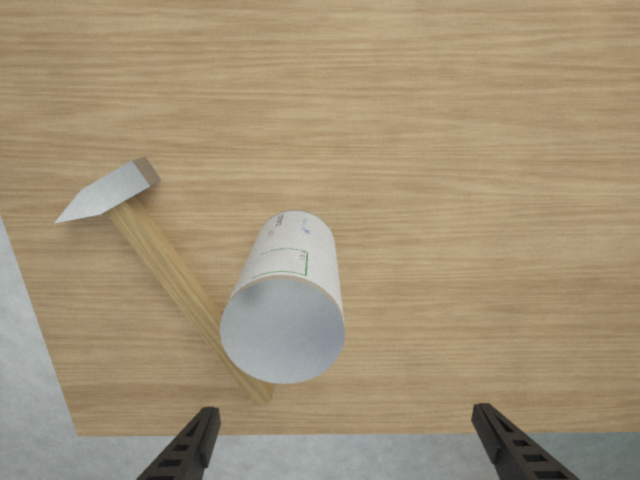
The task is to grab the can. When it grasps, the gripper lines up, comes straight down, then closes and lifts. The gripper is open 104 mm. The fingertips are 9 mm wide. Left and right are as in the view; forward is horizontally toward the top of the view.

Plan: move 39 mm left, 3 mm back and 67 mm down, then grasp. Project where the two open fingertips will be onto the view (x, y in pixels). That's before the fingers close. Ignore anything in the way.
[184, 325] and [360, 323]

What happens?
It's held firmly, and lifts cleanly.

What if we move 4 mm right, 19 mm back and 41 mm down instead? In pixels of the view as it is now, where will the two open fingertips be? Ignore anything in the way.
[251, 379] and [443, 376]

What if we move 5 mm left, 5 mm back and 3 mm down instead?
[211, 417] and [455, 414]
